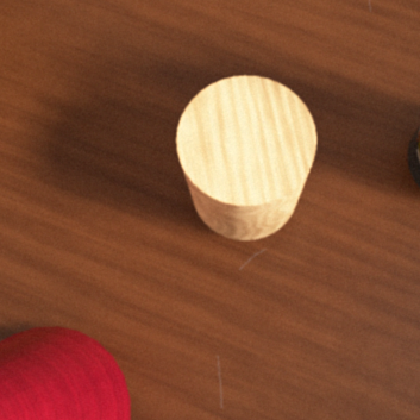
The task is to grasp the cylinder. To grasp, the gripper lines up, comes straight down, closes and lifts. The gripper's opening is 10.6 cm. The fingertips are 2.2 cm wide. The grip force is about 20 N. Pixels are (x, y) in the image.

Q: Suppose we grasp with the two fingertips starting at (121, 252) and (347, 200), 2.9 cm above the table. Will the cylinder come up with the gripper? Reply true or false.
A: false
